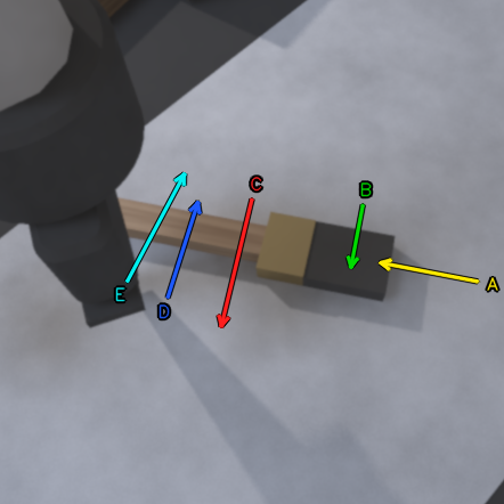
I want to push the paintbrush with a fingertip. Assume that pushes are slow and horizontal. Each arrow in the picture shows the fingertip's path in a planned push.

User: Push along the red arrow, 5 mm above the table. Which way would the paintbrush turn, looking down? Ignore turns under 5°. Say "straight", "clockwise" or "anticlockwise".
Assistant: anticlockwise
